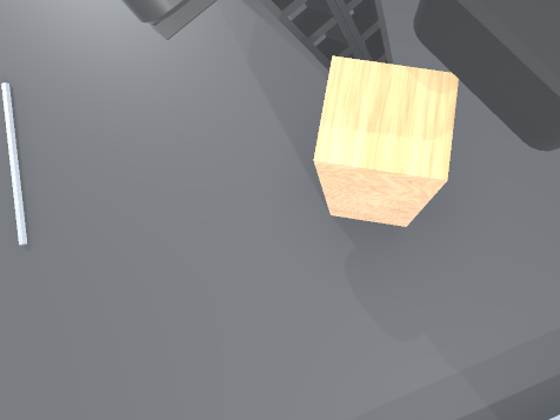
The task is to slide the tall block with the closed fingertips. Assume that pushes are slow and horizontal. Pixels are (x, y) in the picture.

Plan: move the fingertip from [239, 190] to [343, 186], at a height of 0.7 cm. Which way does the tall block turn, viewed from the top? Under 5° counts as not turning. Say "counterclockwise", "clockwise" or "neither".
neither
